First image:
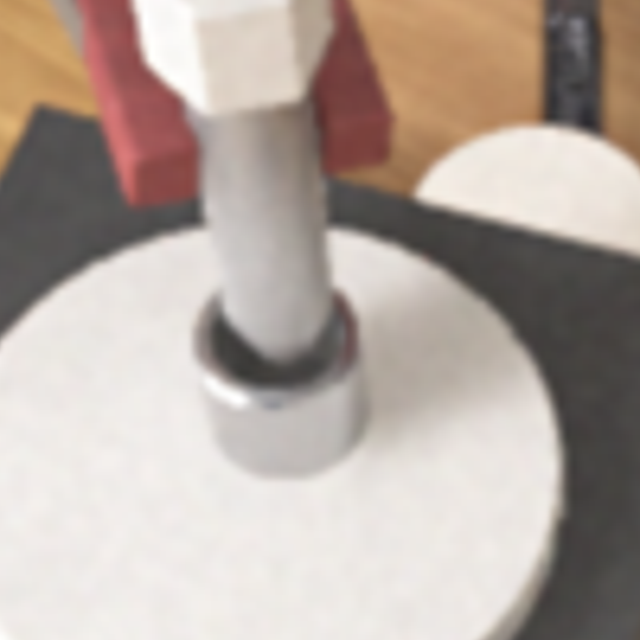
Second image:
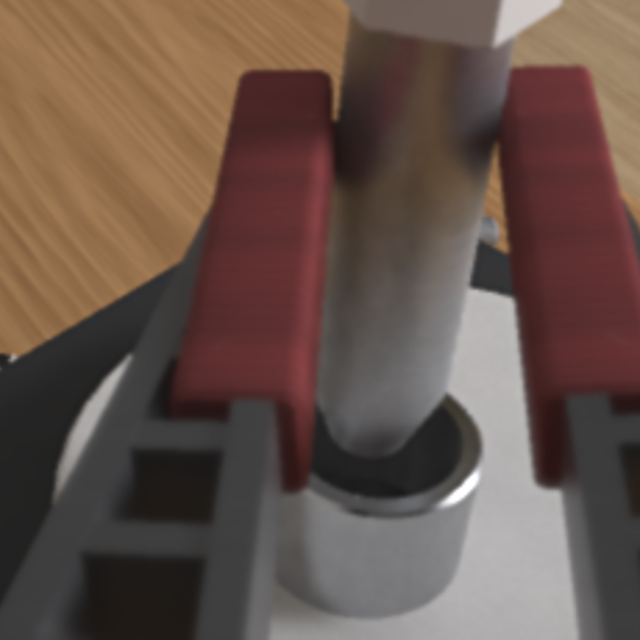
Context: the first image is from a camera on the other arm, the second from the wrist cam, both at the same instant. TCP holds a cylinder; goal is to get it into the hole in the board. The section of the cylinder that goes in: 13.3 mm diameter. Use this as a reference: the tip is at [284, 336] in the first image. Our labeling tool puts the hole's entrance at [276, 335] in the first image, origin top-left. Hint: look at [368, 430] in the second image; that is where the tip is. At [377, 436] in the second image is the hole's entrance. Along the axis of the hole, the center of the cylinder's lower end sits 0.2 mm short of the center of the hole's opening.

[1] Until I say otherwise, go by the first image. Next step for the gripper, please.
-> It's lined up and straight, so push it straight in.
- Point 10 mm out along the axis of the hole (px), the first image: [268, 282]
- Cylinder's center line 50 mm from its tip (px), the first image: [238, 34]
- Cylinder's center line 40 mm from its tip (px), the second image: [424, 77]
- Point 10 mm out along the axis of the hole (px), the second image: [389, 360]
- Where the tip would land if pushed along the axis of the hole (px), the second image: [368, 431]
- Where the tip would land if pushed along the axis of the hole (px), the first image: [285, 337]
